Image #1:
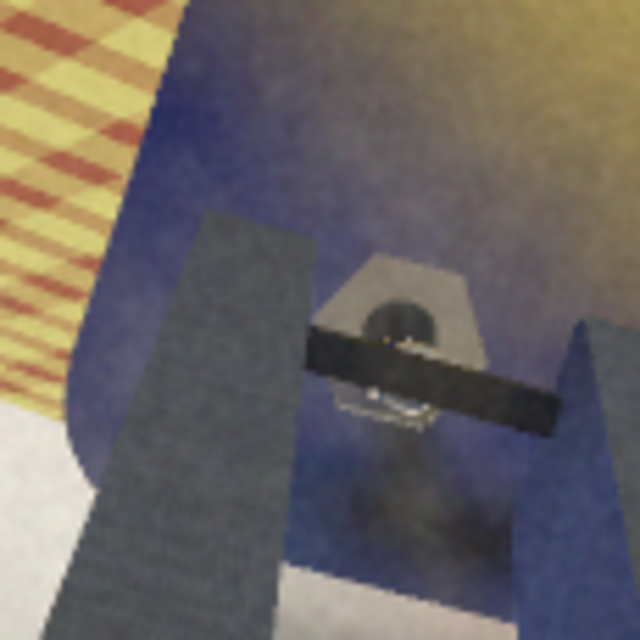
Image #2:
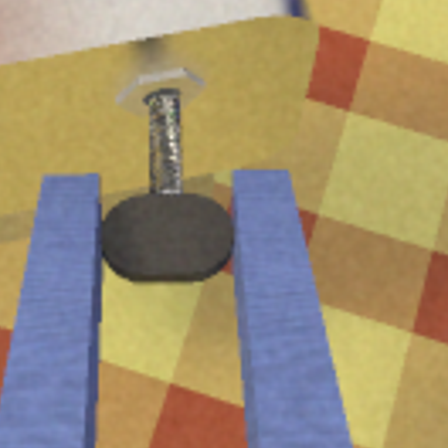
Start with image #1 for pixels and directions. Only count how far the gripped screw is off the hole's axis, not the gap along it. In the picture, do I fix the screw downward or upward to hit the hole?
Fix it upward in the picture.
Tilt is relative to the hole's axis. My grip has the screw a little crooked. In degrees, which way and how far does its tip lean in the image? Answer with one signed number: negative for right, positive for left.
7°
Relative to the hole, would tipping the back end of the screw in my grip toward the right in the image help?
No
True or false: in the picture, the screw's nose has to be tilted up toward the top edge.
False
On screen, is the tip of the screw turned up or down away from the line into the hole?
up
